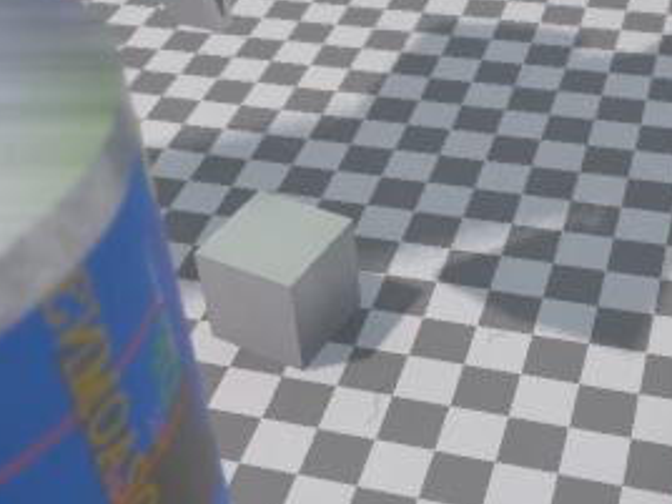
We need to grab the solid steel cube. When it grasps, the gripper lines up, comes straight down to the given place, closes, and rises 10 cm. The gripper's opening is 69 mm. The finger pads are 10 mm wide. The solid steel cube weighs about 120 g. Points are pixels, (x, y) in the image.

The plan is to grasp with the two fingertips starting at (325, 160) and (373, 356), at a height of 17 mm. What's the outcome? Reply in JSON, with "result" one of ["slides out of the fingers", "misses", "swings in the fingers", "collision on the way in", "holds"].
{"result": "slides out of the fingers"}
